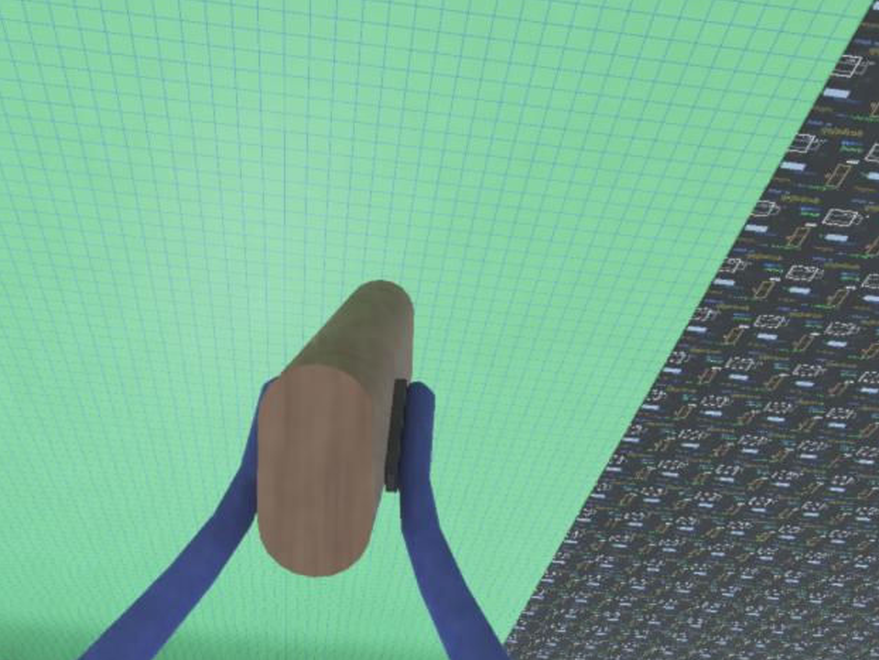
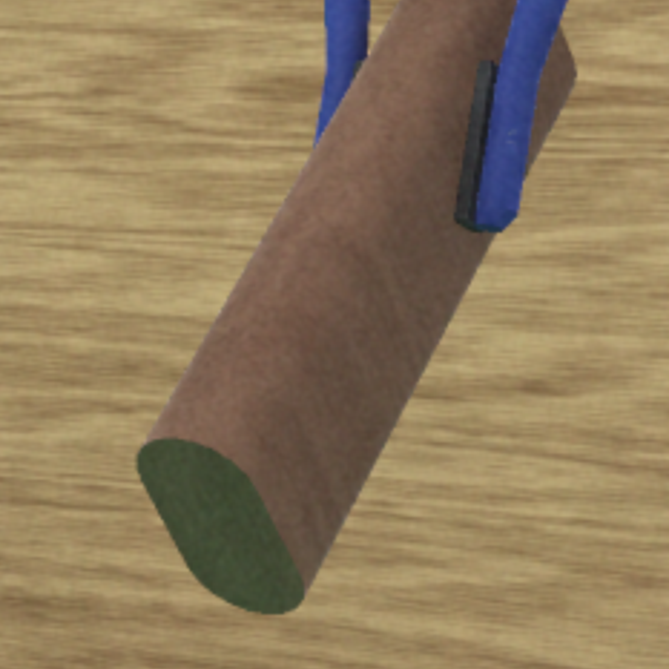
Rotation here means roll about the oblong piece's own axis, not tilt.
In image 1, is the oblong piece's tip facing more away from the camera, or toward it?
away
